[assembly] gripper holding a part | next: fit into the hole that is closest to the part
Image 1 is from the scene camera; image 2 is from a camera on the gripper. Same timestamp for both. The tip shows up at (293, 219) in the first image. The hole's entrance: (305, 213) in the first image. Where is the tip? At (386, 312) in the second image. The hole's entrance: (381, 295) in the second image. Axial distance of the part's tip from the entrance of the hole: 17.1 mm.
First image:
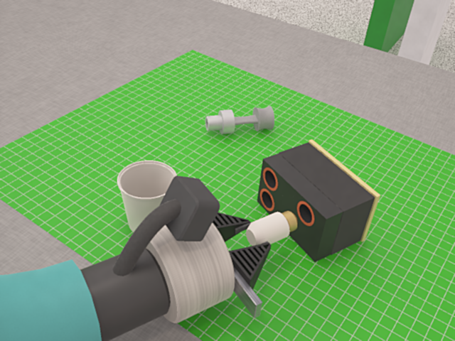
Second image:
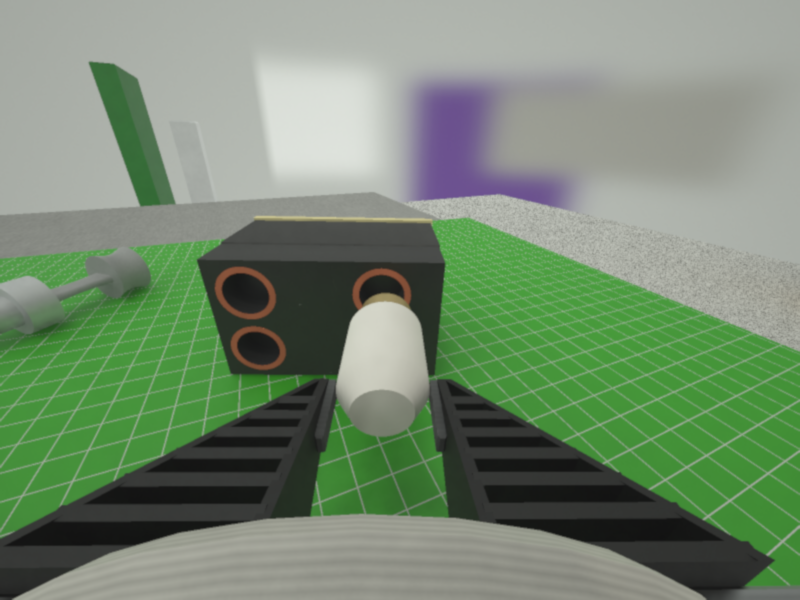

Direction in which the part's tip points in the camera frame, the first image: [0.84, -0.30, 0.45]
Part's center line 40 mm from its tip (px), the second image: (383, 389)
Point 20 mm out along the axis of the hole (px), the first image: (289, 220)
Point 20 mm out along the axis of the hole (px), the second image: (380, 320)
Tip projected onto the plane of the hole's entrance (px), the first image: (307, 213)
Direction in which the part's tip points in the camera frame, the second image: [-0.02, -0.47, 0.88]
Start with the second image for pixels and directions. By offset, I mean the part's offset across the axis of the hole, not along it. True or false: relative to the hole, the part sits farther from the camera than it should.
False
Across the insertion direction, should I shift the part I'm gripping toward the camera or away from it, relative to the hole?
I should shift it away from the camera.
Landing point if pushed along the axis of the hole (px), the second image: (386, 291)
